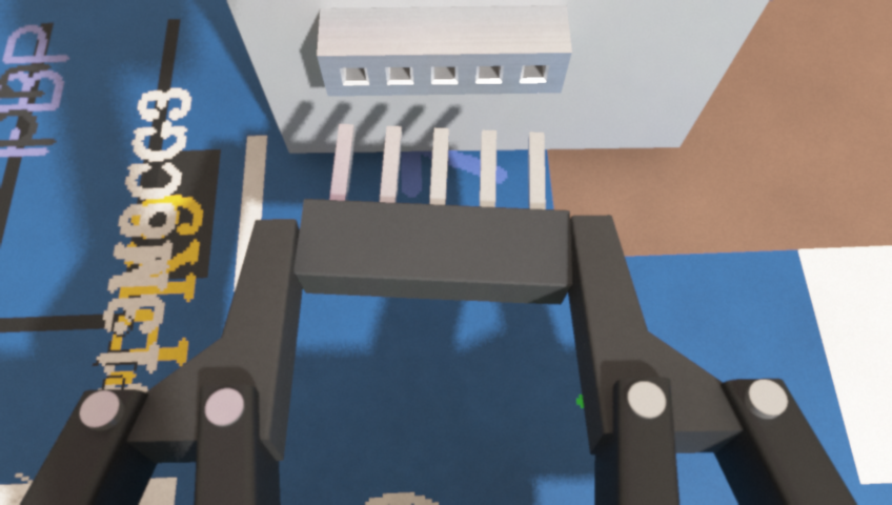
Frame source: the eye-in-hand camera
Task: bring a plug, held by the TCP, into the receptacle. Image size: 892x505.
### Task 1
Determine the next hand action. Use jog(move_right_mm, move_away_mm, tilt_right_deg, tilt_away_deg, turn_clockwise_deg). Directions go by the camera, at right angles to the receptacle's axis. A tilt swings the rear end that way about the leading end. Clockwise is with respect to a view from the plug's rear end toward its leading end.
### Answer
jog(0.8, 0.8, 4, 0, 0)

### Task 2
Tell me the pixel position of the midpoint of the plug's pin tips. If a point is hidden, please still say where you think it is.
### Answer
(441, 132)

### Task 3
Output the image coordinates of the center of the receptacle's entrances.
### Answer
(444, 75)

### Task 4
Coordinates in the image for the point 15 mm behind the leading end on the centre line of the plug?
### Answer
(437, 211)

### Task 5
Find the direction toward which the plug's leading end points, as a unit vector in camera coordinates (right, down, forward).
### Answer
[0.04, -0.92, 0.39]

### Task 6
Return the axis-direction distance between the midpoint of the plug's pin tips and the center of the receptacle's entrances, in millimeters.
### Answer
12.4

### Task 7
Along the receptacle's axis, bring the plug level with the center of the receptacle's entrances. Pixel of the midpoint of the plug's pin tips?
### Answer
(440, 72)
